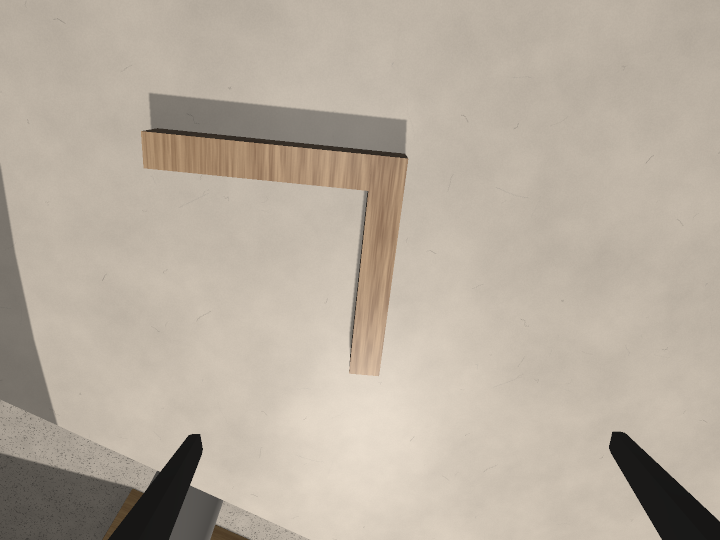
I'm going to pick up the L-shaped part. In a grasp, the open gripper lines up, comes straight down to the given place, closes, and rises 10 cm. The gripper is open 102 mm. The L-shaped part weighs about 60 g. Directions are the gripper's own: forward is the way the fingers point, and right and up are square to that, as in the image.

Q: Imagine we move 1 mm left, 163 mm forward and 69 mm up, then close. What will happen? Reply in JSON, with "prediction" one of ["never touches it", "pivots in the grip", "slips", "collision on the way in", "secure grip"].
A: {"prediction": "never touches it"}

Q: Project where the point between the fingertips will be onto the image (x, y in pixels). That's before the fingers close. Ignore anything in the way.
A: (381, 116)

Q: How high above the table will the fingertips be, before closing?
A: 13 mm

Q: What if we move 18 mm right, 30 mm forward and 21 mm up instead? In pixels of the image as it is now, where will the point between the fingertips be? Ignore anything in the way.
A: (460, 310)

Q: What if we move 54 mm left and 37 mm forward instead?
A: (230, 361)

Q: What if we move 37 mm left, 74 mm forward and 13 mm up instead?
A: (296, 280)

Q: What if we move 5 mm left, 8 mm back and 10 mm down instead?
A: (384, 497)
